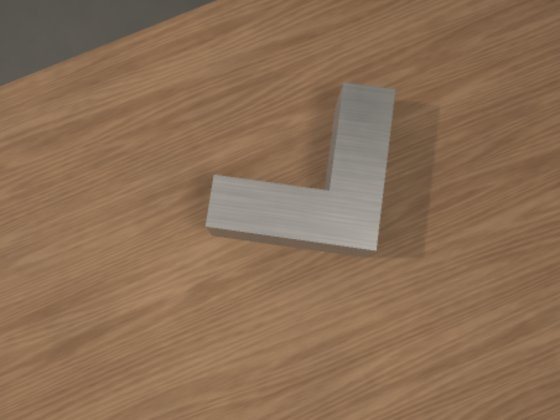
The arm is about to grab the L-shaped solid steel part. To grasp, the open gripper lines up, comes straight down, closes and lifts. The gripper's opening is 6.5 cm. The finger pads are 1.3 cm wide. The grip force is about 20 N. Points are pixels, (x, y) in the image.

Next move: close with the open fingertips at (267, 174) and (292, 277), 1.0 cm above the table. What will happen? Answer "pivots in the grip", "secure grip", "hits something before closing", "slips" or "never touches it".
pivots in the grip
